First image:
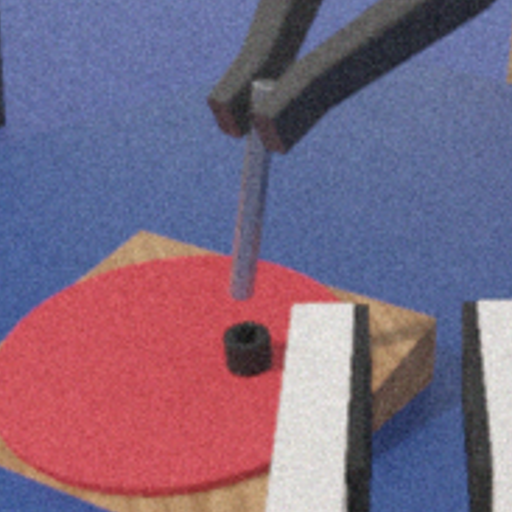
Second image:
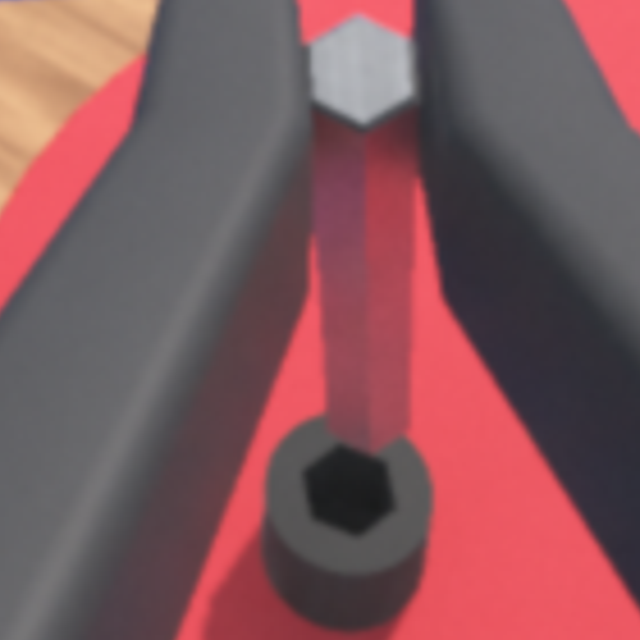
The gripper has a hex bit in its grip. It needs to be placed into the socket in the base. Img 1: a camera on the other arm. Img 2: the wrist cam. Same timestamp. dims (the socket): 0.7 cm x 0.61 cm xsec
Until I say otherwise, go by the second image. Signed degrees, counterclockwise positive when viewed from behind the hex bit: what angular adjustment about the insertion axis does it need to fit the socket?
+7.5

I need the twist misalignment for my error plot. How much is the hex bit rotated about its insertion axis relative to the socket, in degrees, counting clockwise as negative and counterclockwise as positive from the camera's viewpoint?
-7.5°

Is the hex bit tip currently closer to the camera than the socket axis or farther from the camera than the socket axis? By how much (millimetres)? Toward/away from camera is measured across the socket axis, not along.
0 mm

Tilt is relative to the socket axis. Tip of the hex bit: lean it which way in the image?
Left

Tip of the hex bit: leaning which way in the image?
Right

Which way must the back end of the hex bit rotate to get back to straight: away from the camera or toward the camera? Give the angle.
Away from the camera, 13.0°

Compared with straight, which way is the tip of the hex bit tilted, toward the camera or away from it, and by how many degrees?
Away from the camera, 13.0°
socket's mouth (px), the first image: [246, 335]
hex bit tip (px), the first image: [240, 296]
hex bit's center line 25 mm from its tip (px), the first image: [252, 201]
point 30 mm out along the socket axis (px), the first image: [234, 231]
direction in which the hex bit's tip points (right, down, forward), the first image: [-0.15, 0.87, 0.47]
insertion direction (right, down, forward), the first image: [0.04, 0.81, 0.59]
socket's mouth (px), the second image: [348, 489]
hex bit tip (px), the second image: [367, 407]
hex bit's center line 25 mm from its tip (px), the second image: [364, 276]
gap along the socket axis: 11 mm
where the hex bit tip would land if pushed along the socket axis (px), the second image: [358, 492]
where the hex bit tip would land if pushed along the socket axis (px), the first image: [244, 334]

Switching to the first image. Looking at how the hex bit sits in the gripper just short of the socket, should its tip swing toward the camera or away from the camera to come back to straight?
Its tip should swing 5.9° away from the camera.

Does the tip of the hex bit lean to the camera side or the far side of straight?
It leans to the camera side, by 5.9°.
